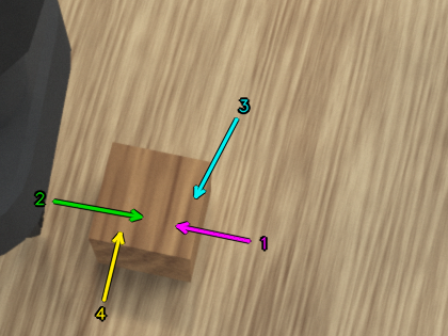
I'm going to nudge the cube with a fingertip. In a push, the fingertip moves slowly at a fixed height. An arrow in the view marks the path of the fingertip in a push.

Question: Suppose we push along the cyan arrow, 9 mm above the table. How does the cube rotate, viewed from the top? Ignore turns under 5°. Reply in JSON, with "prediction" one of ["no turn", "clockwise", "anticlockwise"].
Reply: {"prediction": "clockwise"}
